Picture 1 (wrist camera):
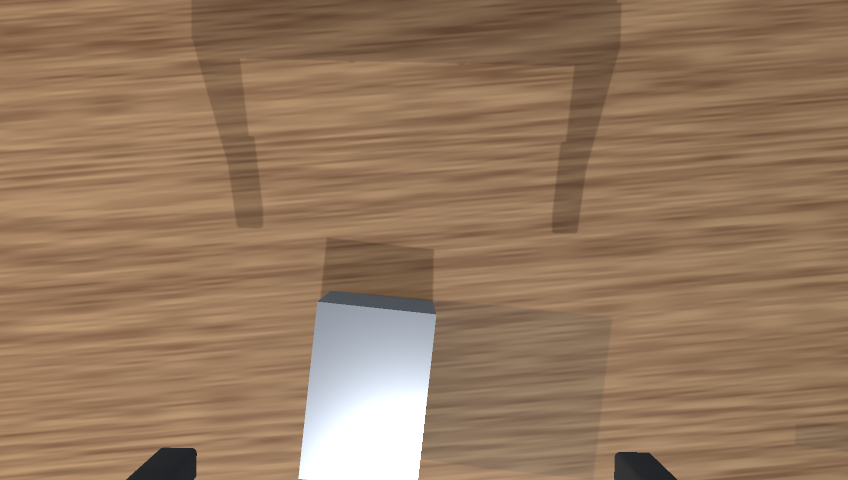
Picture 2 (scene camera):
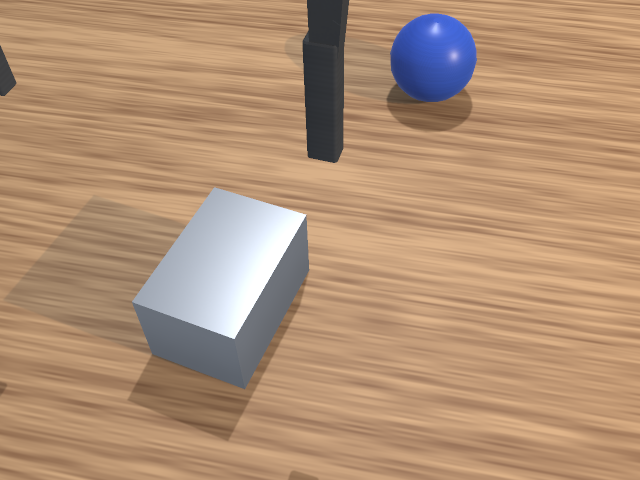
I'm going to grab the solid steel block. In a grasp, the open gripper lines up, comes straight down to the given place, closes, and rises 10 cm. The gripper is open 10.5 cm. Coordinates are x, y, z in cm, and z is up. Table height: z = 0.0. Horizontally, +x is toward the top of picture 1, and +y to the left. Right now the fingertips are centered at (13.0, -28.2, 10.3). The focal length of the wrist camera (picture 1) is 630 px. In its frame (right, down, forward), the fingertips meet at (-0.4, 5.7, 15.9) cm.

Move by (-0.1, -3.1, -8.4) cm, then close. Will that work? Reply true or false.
false

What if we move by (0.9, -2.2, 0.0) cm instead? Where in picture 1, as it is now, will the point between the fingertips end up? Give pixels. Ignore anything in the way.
(495, 430)
